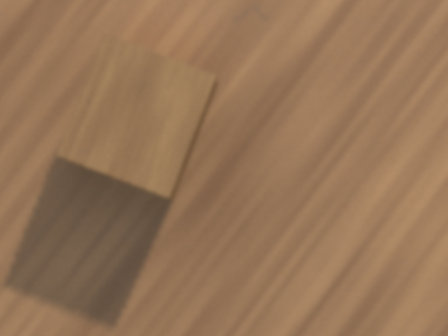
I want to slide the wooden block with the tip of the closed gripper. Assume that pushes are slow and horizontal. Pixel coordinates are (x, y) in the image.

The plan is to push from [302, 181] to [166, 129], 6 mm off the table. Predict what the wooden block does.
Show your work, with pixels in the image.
In the image, it goes mostly left.
The center of mass is at [139, 118].
The push's line passes through the center of mass.
Pushing left, through the center of mass, slides it with almost no turn.
Answer: It slides along with almost no turn.
